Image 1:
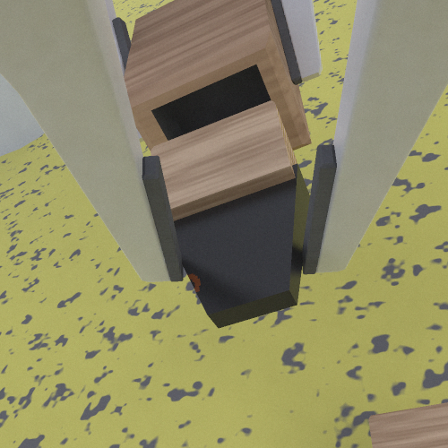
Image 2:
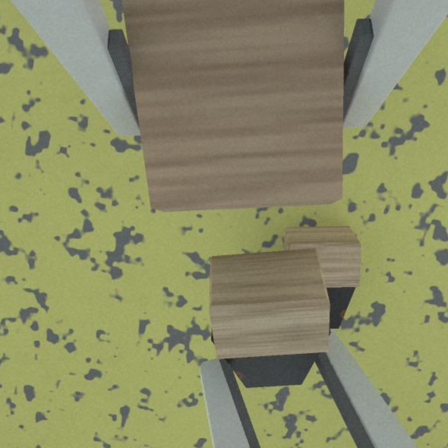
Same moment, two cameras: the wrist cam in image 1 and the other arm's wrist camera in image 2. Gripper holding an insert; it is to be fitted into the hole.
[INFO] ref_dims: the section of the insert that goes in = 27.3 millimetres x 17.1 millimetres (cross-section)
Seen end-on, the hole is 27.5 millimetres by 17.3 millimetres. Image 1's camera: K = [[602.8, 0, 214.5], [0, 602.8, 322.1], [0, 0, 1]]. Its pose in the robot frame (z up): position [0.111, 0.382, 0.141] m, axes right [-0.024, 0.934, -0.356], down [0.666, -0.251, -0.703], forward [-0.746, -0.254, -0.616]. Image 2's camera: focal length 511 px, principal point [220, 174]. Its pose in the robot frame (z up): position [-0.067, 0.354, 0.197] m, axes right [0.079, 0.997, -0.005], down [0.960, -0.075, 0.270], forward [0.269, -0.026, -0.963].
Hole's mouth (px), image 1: [217, 118]
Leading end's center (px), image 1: [224, 150]
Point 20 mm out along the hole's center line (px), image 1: [218, 164]
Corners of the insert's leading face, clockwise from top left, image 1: [153, 146], [270, 100], [291, 154], [184, 194]
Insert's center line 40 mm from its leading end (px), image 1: [251, 306]
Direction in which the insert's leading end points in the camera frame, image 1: [-0.12, -0.85, 0.51]
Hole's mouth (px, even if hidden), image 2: [248, 187]
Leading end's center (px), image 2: [265, 275]
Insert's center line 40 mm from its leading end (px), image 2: [272, 375]
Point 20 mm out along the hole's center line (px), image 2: [252, 262]
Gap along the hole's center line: 22 mm
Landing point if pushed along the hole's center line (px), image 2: [261, 192]
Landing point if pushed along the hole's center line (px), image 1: [222, 102]

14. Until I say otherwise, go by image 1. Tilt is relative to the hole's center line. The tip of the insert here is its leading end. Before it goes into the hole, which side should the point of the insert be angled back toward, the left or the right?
It should be angled back toward the right.

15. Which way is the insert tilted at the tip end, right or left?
Left

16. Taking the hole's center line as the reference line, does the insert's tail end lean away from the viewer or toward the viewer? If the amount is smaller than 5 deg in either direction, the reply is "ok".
Away

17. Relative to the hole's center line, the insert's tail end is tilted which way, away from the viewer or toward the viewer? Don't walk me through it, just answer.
Away

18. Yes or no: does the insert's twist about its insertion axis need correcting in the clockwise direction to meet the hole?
No

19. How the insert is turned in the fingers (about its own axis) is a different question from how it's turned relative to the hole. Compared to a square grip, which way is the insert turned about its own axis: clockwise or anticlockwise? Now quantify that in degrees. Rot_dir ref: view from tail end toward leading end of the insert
Anticlockwise, 18 deg

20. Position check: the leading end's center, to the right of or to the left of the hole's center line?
Right

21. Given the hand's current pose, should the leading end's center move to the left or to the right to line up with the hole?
Left

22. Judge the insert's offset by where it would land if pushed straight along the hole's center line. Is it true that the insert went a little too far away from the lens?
No

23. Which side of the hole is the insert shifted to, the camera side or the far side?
The camera side, 4 mm.
